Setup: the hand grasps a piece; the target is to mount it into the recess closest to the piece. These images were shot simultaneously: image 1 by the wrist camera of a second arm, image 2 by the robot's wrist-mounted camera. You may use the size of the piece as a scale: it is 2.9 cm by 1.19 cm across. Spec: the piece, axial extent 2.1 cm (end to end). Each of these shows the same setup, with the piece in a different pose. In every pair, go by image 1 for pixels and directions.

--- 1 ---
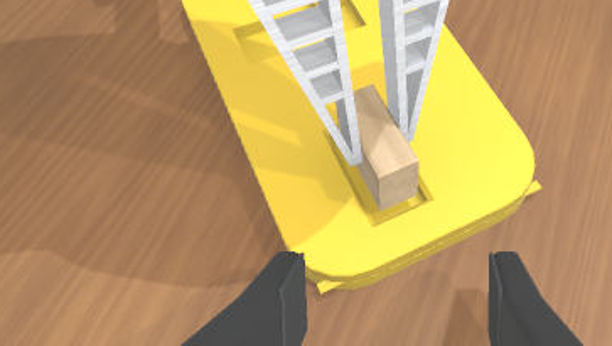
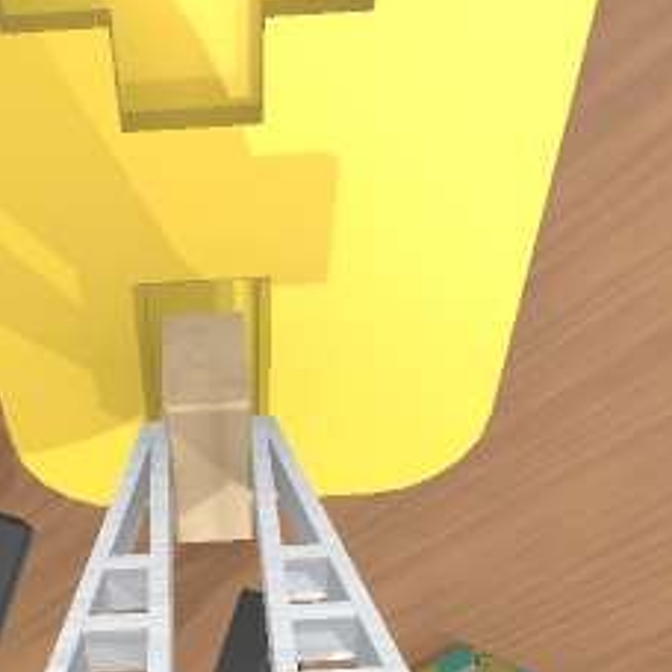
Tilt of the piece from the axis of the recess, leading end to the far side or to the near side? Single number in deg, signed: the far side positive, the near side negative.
0.0
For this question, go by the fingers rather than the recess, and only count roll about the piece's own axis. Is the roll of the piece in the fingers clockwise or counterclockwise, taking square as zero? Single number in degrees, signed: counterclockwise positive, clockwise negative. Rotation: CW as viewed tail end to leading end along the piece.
0.0
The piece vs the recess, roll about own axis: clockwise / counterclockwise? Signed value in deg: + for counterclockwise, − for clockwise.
0.0
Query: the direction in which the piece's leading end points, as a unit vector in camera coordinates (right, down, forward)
[-0.06, 0.55, 0.84]

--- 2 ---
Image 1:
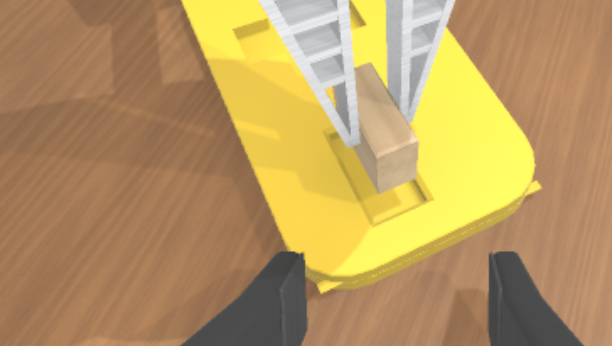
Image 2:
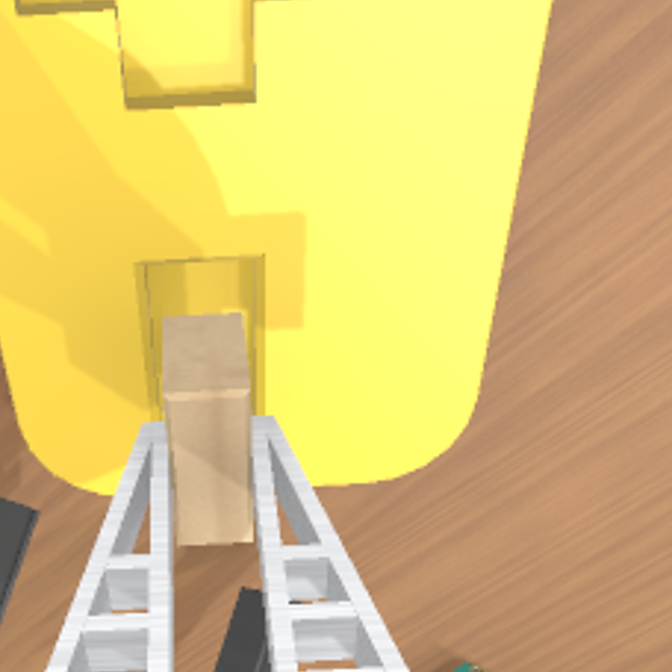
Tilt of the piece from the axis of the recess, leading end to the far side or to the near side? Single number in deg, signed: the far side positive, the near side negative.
0.0
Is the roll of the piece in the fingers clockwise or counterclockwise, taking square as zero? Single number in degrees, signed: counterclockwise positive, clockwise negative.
0.0
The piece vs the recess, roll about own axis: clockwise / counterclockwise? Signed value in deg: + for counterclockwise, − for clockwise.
0.0
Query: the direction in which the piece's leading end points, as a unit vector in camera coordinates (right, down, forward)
[-0.06, 0.55, 0.84]

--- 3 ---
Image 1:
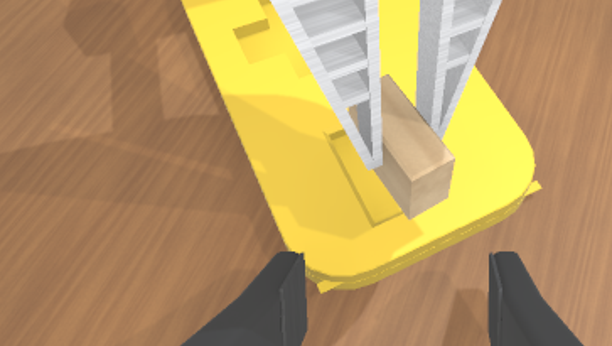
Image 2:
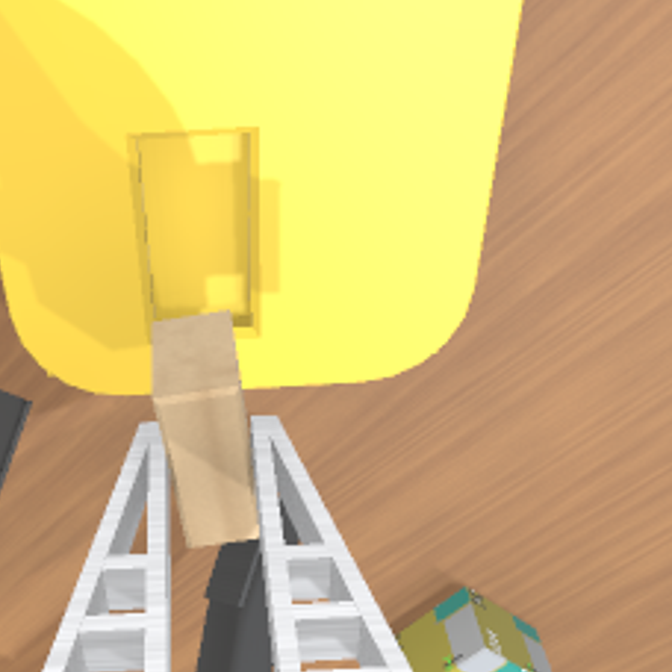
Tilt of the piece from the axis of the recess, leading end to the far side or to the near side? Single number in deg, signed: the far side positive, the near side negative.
-0.4
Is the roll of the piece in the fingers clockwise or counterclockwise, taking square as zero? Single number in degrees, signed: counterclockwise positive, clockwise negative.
6.0
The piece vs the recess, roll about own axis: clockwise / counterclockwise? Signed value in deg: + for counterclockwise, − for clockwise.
6.0
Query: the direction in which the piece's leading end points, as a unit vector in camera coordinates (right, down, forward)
[-0.08, 0.55, 0.83]

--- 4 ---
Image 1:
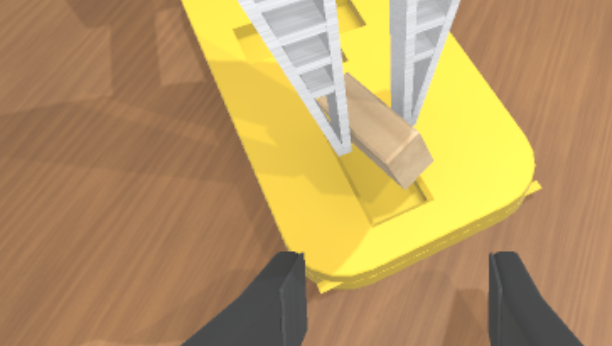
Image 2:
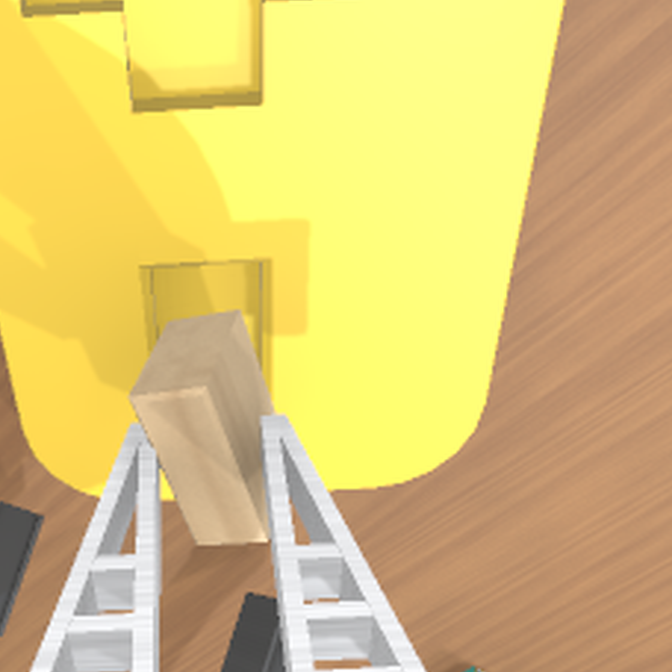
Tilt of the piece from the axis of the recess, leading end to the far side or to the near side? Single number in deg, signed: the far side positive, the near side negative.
7.6
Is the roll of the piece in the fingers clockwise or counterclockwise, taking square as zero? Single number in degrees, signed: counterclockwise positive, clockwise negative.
16.6
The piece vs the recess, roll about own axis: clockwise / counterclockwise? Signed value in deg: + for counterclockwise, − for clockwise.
16.5
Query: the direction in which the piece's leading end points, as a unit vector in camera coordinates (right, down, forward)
[0.18, 0.41, 0.90]
